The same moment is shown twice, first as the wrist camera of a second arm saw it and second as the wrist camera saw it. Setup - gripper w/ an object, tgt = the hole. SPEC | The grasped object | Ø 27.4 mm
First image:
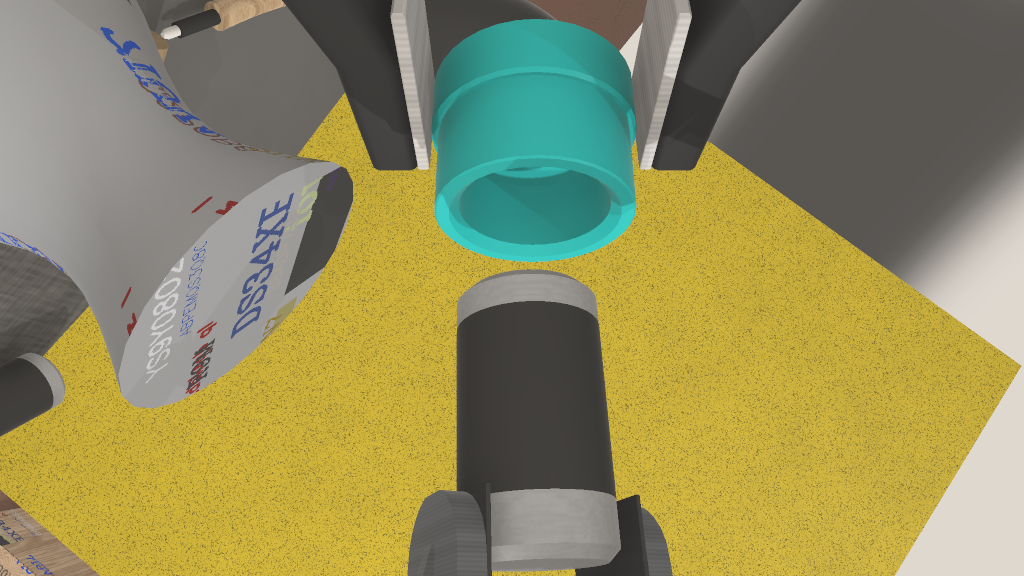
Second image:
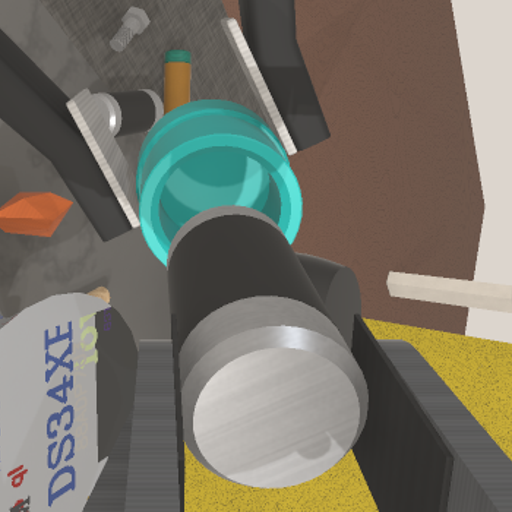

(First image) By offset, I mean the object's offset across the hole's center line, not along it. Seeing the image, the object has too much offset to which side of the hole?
The left
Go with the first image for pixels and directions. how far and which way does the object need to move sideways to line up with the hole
2 mm right
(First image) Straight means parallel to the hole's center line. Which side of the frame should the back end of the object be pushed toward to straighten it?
Left
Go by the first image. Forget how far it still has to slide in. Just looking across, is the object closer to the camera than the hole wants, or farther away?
farther away
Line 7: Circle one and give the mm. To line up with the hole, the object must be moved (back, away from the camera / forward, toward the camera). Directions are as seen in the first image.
Forward, toward the camera, 3 mm
